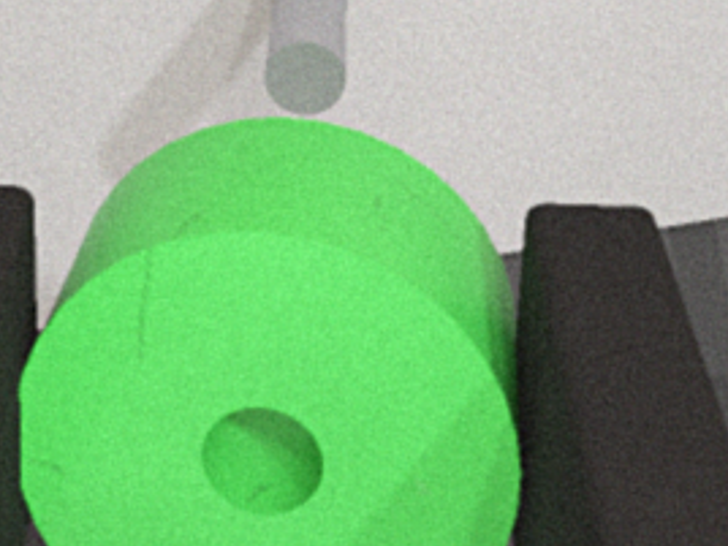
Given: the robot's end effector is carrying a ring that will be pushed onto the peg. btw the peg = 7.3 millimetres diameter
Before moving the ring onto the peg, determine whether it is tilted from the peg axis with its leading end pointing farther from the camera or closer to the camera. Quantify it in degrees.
farther, 2.2°

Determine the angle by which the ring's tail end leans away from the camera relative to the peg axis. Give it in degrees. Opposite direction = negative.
-2.2

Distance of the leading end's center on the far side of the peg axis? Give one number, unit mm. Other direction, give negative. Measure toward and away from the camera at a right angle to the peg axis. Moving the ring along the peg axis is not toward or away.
3

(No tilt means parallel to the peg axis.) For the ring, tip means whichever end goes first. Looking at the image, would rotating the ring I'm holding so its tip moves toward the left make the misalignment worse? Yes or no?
No

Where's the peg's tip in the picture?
(305, 79)

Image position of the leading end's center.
(290, 319)

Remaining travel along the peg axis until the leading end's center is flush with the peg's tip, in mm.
32 mm

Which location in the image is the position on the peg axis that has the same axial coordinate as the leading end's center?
(292, 285)

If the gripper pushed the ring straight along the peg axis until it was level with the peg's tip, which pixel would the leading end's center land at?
(304, 107)

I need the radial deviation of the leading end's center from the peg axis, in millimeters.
3 mm
